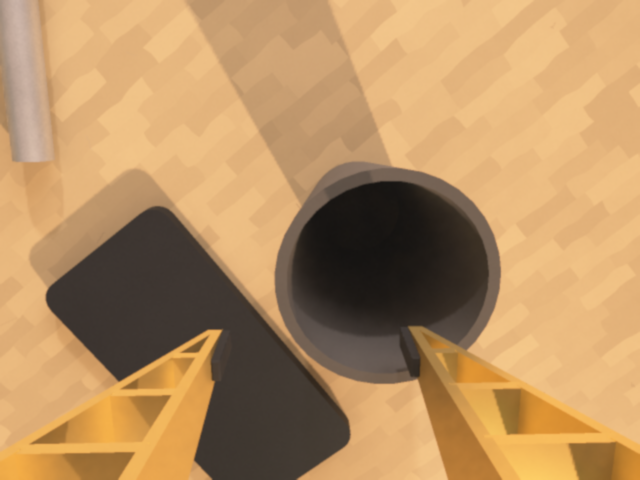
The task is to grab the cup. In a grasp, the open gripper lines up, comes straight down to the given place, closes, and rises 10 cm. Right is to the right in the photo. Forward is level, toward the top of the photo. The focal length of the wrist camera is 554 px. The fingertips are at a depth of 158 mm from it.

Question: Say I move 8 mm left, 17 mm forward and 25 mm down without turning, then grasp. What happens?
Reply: It's held firmly, and lifts cleanly.

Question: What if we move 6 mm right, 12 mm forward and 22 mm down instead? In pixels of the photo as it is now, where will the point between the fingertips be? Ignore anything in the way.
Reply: [333, 274]
